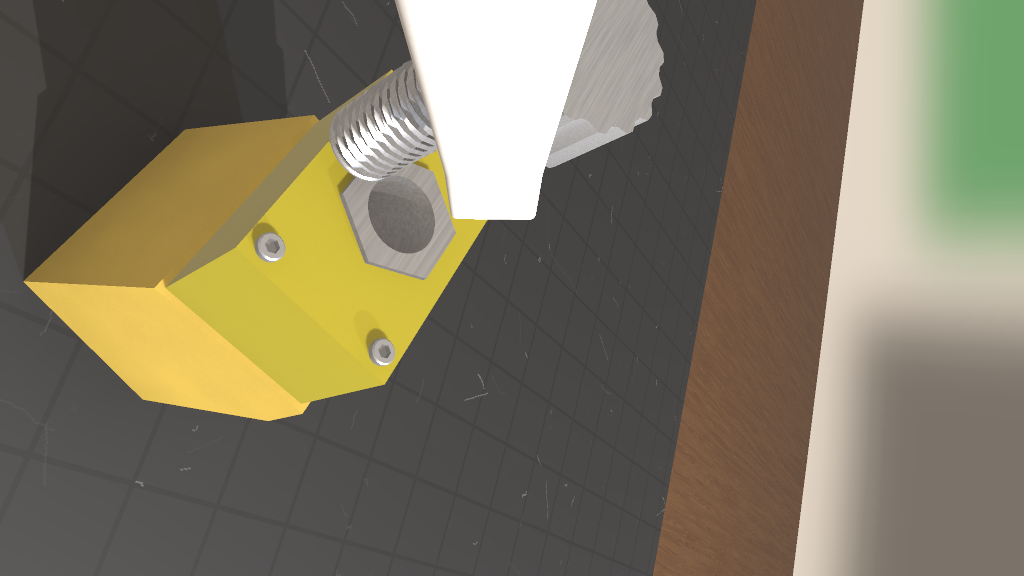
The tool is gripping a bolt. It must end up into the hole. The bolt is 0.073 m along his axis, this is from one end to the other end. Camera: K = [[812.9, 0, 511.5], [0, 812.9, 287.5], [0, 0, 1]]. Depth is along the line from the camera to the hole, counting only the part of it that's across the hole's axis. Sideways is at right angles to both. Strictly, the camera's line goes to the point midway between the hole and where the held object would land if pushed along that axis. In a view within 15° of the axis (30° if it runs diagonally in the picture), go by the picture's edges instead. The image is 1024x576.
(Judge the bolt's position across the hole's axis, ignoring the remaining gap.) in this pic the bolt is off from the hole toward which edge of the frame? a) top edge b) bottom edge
a

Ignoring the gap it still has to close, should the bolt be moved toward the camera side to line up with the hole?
No

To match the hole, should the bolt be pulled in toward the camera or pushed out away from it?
Pushed out
